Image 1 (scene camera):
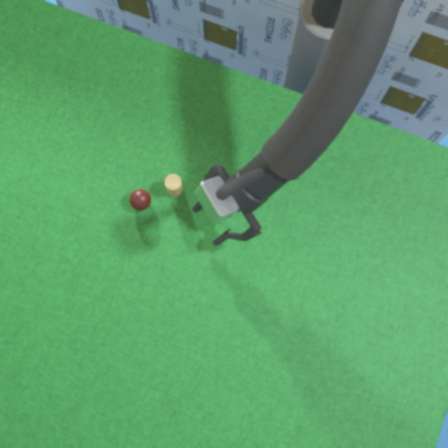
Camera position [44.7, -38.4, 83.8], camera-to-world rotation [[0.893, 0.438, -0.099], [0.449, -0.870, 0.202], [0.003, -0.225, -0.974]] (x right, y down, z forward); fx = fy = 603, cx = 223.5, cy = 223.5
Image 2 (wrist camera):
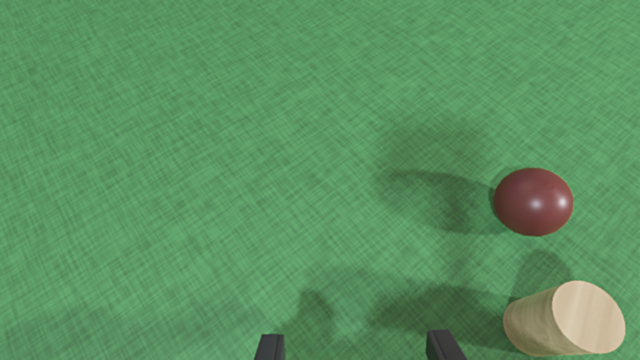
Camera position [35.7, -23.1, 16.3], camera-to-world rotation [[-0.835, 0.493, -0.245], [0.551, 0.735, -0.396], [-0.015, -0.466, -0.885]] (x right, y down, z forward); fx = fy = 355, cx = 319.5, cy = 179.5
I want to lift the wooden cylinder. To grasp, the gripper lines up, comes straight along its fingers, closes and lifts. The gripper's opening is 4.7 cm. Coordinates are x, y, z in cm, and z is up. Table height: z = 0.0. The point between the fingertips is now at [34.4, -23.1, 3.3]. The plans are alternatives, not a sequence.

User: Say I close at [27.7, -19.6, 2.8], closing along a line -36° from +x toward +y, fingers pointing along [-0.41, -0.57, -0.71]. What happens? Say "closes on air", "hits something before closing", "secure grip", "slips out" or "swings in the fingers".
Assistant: secure grip

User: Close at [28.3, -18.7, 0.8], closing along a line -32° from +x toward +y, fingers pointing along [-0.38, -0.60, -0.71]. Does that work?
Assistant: No

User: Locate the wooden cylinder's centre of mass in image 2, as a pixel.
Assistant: [555, 321]

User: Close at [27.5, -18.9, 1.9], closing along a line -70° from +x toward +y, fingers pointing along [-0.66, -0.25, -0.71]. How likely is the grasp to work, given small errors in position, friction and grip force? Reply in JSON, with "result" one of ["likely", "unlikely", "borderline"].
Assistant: {"result": "likely"}

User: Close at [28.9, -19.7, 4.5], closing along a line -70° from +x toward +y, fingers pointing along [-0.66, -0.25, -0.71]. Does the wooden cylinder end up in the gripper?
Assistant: No.

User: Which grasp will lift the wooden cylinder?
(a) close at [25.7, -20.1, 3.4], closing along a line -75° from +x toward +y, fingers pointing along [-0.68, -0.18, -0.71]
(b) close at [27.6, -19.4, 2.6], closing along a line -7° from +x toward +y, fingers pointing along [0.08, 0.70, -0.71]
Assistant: (b)

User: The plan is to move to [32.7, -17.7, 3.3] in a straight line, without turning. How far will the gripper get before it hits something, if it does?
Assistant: All the way

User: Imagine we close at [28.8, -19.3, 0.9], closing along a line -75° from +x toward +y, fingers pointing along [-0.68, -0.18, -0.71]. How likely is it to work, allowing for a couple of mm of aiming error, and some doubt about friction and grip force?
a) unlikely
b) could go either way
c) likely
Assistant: a

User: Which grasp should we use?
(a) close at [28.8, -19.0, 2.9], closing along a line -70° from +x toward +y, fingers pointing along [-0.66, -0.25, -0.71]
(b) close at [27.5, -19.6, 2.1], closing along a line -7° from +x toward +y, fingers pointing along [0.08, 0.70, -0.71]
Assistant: (b)

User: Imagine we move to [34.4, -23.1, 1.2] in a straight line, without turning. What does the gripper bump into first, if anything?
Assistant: Nothing
